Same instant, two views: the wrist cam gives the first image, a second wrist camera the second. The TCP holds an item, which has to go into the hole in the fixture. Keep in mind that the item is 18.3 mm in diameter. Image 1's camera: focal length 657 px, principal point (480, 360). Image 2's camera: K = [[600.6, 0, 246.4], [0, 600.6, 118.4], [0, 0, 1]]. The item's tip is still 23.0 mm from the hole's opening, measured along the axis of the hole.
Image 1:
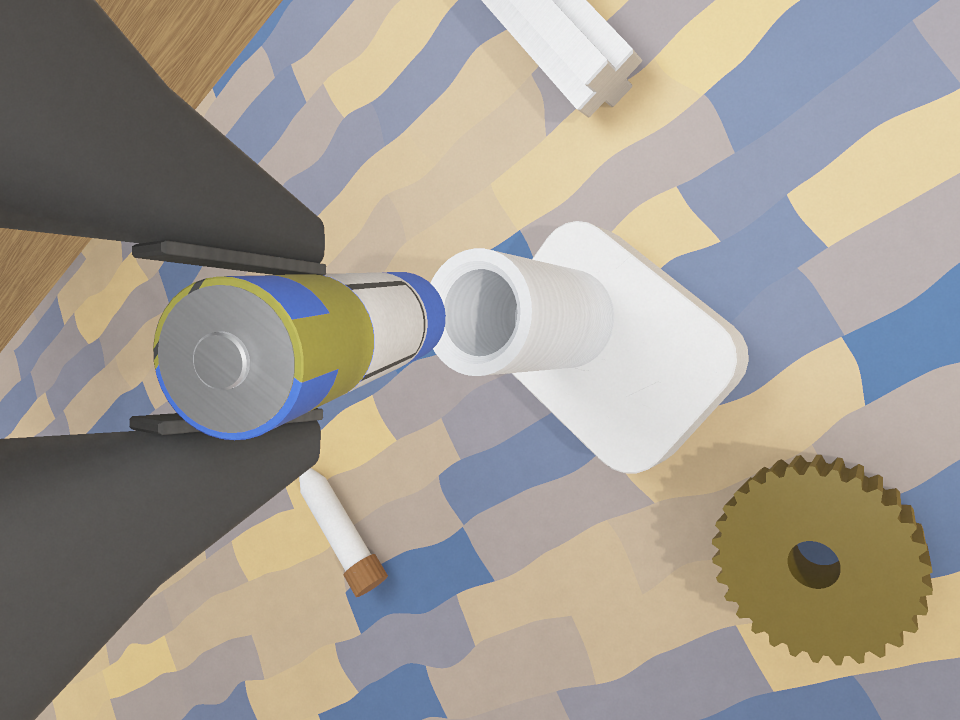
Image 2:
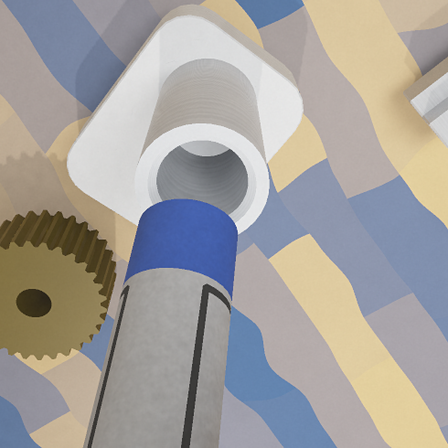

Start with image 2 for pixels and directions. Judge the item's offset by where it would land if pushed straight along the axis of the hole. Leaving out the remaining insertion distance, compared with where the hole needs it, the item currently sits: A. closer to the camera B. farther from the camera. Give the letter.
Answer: A

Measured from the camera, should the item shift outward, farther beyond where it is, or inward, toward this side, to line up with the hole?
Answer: Outward

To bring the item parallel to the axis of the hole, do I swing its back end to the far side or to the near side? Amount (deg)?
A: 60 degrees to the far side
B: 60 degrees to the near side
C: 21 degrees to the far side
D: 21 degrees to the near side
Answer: D

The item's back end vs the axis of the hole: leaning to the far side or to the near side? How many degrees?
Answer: 21 degrees to the far side
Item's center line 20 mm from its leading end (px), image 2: (171, 331)
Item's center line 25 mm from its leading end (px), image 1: (358, 327)
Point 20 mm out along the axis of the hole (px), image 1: (423, 309)
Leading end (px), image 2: (188, 229)
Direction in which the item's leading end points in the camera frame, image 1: [0.19, -0.14, 0.97]
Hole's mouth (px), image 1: (475, 312)
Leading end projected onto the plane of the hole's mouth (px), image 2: (194, 173)
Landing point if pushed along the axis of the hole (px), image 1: (464, 319)
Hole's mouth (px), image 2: (202, 185)

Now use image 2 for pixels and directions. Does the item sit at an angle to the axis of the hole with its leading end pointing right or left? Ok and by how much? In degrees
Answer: 4 degrees right

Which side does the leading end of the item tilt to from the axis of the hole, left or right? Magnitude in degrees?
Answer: 4 degrees right
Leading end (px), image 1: (403, 316)
